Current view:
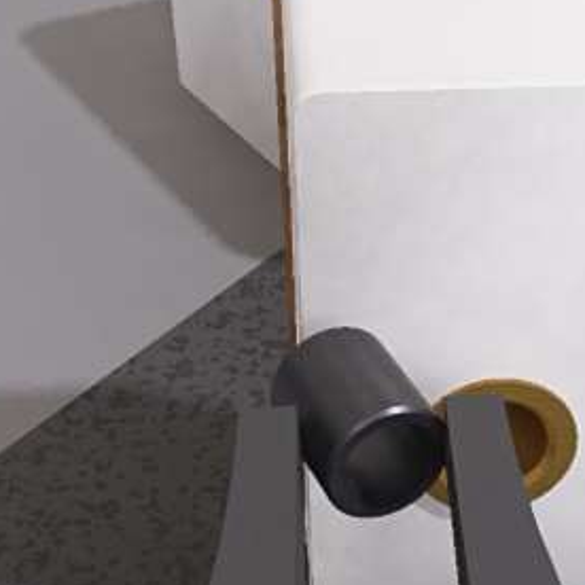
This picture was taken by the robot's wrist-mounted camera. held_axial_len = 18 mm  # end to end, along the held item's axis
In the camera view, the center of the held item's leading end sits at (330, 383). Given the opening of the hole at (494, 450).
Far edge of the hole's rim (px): (498, 491)
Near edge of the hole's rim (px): (489, 407)
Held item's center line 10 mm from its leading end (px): (362, 428)
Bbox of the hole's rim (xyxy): [439, 407, 549, 492]
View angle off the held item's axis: 42°
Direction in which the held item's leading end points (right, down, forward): [-0.41, -0.65, 0.64]
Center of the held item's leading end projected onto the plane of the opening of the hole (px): (324, 314)
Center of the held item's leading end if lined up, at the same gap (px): (509, 519)

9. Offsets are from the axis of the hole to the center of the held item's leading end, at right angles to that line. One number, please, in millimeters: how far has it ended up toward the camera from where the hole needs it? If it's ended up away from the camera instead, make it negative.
+29 mm

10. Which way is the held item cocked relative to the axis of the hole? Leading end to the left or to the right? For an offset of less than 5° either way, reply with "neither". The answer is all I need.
Left

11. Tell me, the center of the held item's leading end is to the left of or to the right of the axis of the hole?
Left

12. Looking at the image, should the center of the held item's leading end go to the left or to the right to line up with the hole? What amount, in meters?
0.021 m right
